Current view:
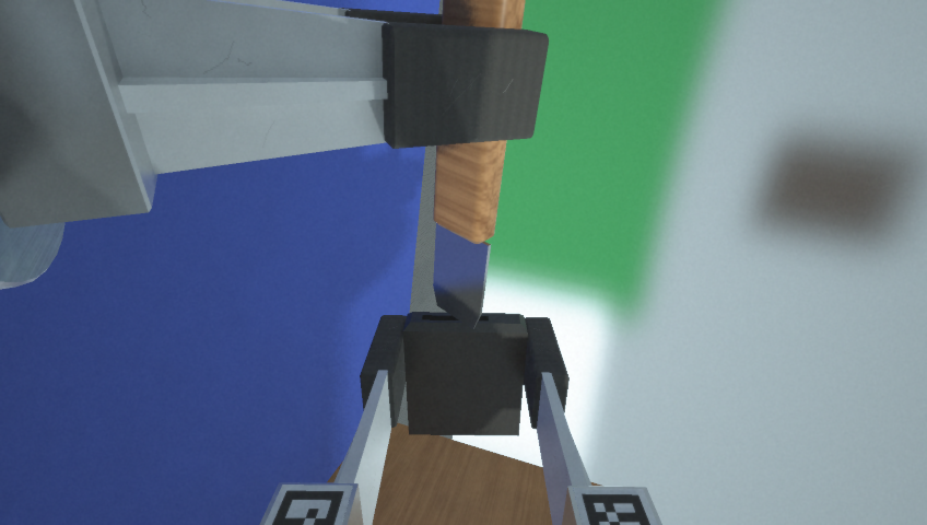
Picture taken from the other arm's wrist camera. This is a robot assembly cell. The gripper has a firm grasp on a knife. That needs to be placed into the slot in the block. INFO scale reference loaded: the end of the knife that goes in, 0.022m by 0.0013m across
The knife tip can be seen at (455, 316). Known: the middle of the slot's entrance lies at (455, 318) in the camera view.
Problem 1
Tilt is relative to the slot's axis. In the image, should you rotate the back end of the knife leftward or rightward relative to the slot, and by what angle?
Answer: Leftward, 3.7°
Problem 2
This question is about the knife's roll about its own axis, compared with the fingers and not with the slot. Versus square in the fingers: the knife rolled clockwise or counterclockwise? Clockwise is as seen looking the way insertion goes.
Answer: Counterclockwise
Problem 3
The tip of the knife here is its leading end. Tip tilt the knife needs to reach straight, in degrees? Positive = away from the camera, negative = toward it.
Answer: -8.4°
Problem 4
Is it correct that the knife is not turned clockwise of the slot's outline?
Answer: No
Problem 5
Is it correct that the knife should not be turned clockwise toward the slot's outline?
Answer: Yes
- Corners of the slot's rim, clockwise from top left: (422, 315), (488, 316), (488, 321), (421, 320)
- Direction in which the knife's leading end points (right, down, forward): [-0.08, 0.84, 0.54]
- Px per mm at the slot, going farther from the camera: 1.5
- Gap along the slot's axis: 1.8 mm
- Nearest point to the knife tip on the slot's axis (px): (455, 313)
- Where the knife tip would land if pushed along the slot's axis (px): (455, 321)
